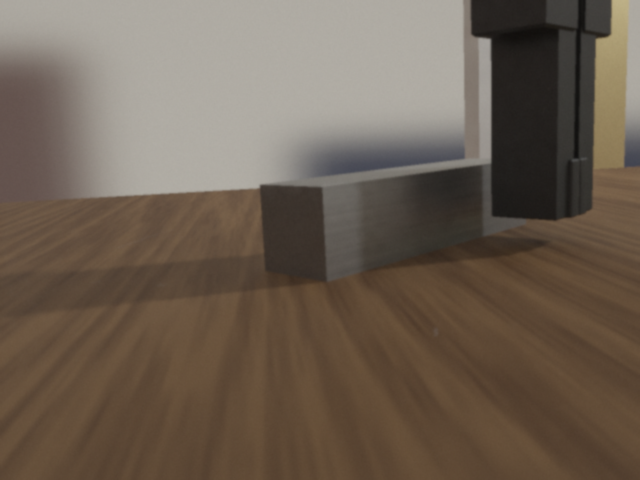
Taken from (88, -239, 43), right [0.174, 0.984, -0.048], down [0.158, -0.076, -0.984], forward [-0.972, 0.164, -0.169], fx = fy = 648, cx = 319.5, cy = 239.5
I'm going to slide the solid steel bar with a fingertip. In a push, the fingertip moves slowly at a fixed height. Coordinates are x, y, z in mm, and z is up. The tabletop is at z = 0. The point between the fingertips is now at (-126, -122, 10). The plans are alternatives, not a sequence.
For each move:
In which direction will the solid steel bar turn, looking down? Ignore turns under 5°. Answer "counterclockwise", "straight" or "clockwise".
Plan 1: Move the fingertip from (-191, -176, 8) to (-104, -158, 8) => clockwise
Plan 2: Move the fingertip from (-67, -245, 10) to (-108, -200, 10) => straight
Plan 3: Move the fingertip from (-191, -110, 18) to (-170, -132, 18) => straight
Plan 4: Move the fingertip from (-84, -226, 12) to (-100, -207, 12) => straight
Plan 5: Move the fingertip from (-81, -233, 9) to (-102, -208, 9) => straight
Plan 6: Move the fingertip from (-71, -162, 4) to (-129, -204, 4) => clockwise
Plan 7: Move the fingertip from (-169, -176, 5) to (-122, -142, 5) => clockwise
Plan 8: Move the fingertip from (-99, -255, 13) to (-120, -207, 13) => straight
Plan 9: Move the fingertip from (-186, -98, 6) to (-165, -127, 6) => straight
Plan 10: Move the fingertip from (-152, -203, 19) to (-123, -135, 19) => counterclockwise
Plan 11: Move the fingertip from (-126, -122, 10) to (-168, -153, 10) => counterclockwise
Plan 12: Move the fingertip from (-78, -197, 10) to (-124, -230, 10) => clockwise
